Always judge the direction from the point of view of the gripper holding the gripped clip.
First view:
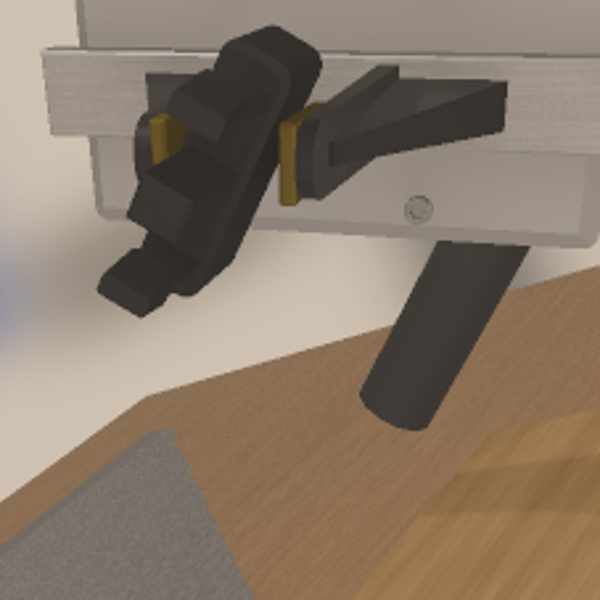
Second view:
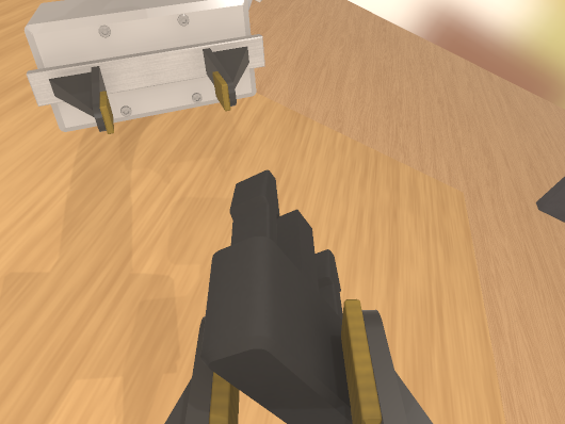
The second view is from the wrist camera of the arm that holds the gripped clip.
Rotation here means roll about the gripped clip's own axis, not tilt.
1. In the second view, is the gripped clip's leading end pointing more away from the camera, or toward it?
Away
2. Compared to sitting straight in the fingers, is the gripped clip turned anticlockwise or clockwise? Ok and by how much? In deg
27.2° anticlockwise
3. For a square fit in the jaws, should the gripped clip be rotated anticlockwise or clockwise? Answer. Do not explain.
Clockwise
